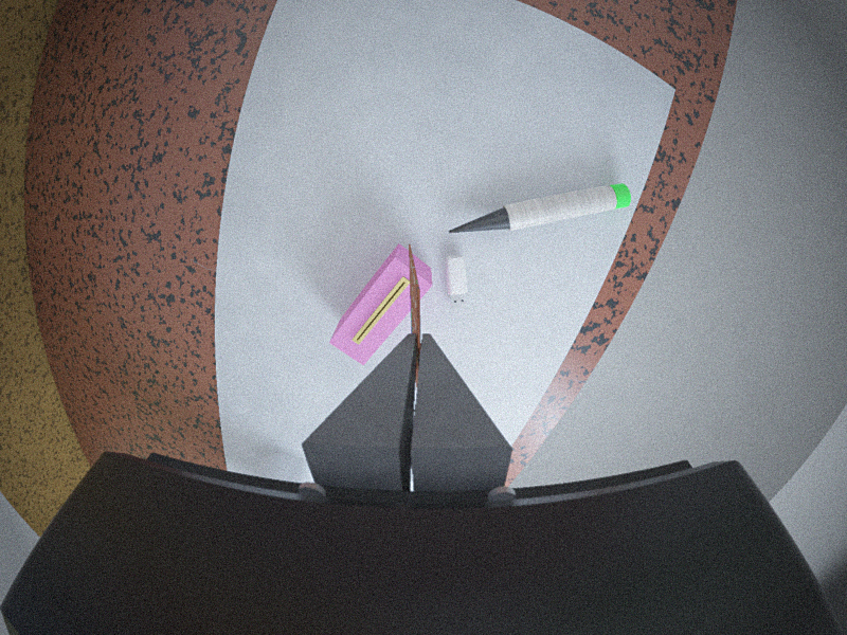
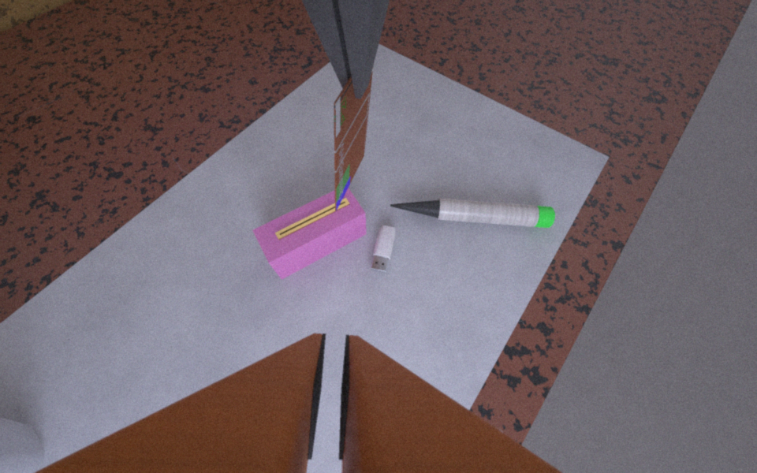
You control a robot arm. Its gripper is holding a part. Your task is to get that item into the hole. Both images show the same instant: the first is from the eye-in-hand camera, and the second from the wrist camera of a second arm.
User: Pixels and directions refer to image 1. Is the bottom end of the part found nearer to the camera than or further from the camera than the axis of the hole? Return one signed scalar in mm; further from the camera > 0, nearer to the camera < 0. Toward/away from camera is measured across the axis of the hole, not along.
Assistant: -28.5

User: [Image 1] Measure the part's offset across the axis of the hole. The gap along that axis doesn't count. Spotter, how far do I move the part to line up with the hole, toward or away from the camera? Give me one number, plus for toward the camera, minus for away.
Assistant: -28.5 mm

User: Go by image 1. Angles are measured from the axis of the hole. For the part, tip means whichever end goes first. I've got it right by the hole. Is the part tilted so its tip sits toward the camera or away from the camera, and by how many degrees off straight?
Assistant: Tip away from the camera, 5°

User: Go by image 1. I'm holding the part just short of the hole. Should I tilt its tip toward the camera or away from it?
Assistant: Toward the camera.

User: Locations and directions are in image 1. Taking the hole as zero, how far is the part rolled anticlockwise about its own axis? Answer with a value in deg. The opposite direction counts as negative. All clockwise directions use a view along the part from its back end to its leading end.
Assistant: 39

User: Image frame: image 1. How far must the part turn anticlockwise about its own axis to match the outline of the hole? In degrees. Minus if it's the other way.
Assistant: -39

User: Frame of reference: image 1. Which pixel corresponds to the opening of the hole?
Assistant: x=379, y=312

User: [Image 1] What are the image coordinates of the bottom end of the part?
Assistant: x=410, y=291

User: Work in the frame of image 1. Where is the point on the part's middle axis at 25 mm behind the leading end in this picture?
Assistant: x=412, y=306

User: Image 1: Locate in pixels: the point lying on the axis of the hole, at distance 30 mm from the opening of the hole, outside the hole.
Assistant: x=373, y=334

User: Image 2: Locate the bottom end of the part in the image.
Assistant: x=350, y=182

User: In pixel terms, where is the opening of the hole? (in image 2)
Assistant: x=313, y=217

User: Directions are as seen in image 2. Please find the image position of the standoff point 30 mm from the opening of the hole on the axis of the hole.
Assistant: x=305, y=195

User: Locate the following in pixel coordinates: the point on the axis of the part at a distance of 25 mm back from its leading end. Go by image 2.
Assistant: x=351, y=157

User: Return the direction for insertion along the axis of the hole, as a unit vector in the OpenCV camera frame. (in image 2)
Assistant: [-0.01, 0.44, 0.90]

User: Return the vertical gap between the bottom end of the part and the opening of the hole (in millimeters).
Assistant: 23.8

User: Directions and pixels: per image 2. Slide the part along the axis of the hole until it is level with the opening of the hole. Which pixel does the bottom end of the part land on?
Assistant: x=352, y=200

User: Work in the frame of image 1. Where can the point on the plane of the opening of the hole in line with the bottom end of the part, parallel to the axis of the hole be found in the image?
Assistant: x=411, y=277

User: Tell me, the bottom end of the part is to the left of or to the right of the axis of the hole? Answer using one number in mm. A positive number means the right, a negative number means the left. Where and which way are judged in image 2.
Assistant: 31.6

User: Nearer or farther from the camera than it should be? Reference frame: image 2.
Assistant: farther

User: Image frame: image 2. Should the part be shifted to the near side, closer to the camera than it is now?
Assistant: Yes
